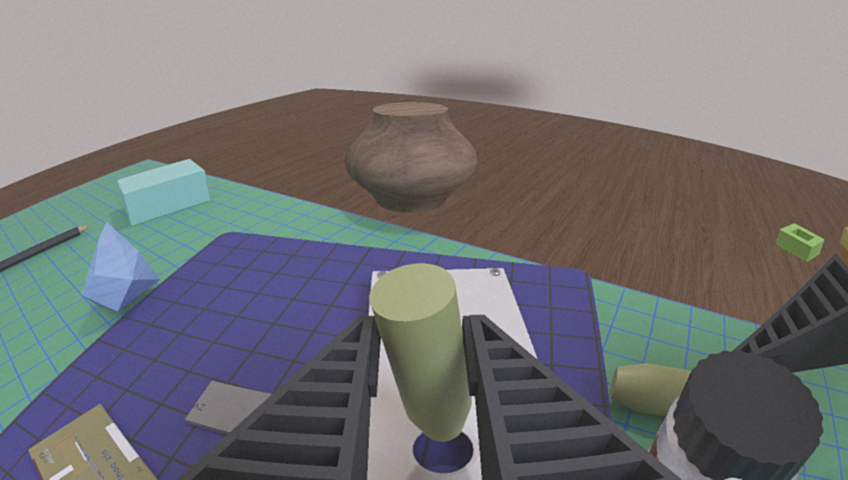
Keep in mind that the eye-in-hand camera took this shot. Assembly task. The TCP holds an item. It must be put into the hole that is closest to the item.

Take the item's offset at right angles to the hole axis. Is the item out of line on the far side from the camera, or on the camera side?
On the far side from the camera, 1 mm.
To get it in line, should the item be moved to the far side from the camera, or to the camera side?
To the camera side, 1 mm.
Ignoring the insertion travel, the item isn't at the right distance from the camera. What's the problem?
It's too far from the camera.
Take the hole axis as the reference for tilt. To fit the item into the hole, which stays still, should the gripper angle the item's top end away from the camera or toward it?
Angle the top end 8 degrees away from the camera.
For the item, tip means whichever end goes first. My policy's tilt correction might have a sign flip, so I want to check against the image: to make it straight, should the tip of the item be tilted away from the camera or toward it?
The tip should be tilted toward the camera.
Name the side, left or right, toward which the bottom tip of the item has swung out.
right
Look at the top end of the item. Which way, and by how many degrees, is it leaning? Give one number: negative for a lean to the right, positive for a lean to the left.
+9°
